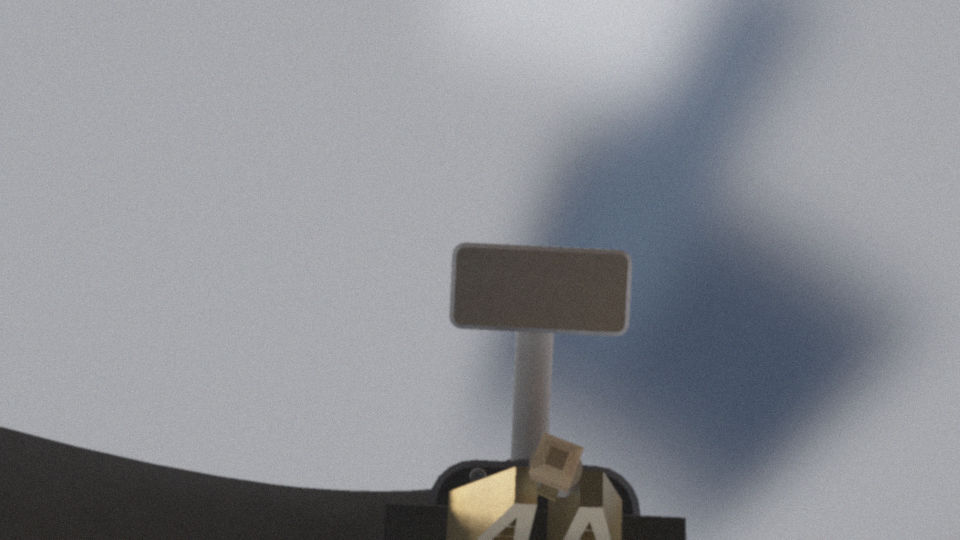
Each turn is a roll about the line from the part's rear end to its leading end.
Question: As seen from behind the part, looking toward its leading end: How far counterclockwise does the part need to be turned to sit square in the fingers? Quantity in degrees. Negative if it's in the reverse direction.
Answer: -19
